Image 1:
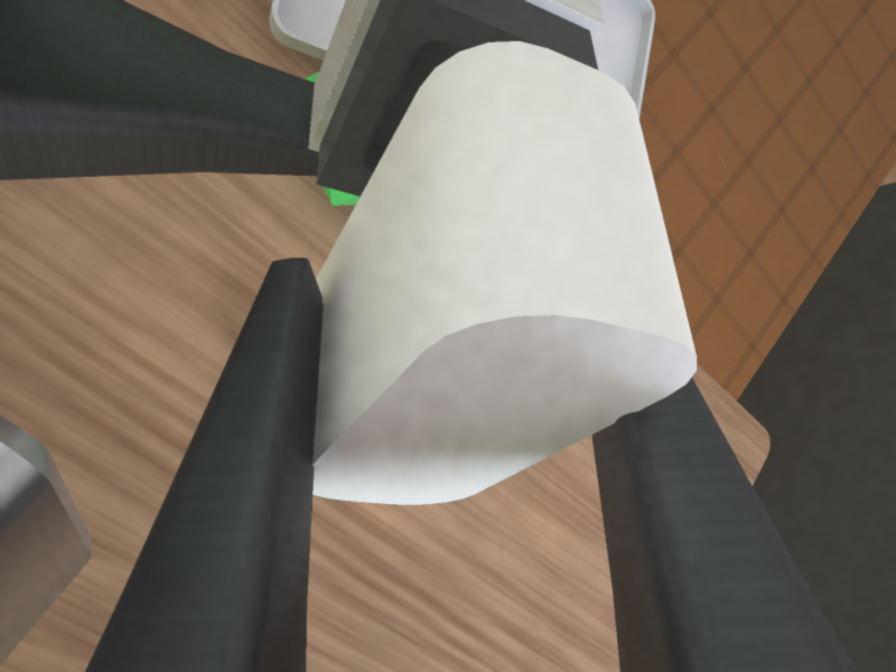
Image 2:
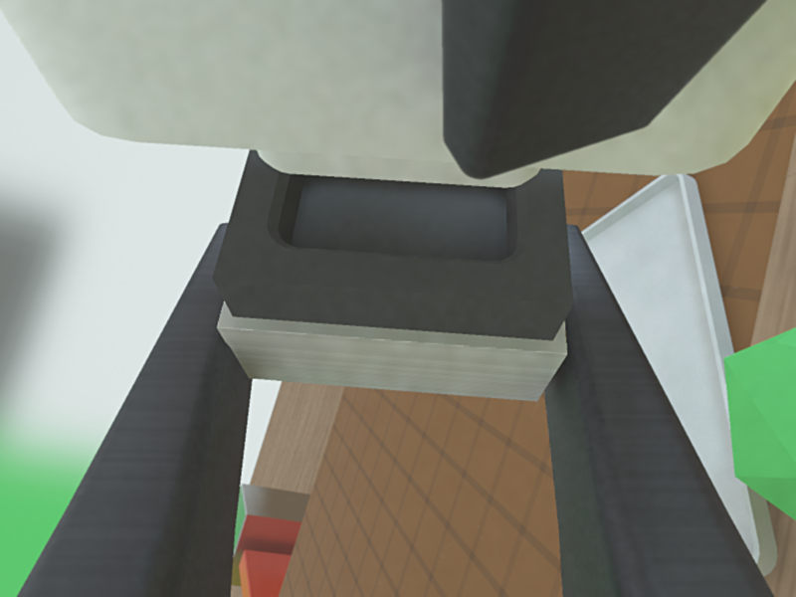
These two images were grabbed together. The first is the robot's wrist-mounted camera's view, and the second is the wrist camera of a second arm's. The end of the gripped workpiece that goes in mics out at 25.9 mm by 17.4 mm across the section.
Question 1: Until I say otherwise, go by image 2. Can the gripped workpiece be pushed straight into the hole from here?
Yes. It's lined up and straight, so push it straight in.

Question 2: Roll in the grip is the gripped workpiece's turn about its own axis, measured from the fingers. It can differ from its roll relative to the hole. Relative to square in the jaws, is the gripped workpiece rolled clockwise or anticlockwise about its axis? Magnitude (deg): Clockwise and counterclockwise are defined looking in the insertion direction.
clockwise, 27°

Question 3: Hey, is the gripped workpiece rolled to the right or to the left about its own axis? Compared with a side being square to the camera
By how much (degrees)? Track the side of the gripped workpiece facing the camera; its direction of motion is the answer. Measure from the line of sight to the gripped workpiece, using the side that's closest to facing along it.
left, 4°

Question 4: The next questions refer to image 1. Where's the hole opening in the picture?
(444, 133)

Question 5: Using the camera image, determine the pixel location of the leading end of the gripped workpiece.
(446, 185)

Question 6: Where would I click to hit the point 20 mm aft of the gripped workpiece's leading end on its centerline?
(451, 308)

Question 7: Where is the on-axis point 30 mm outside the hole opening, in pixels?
(451, 308)

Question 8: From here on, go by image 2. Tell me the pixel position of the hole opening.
(401, 184)

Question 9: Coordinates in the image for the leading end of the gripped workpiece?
(403, 116)

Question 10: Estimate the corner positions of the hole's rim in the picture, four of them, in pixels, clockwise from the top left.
(299, 121), (516, 134), (520, 257), (271, 240)

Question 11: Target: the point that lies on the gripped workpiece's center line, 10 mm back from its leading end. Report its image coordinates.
(404, 22)

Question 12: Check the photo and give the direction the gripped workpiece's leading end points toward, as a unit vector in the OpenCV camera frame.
[-0.01, 0.50, 0.87]

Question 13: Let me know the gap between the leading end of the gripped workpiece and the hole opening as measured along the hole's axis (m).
0.010 m

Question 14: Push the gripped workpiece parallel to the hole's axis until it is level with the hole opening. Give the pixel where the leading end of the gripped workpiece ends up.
(402, 184)

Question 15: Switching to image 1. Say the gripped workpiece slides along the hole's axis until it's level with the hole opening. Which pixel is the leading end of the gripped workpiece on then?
(443, 133)
